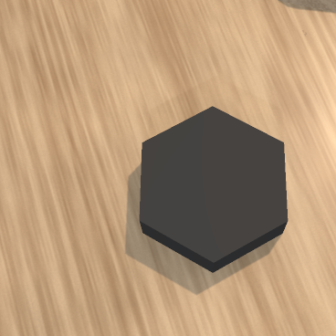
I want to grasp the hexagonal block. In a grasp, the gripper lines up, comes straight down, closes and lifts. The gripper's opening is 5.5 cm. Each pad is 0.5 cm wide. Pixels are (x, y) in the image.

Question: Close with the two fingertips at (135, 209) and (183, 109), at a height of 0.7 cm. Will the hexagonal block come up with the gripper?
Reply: No.
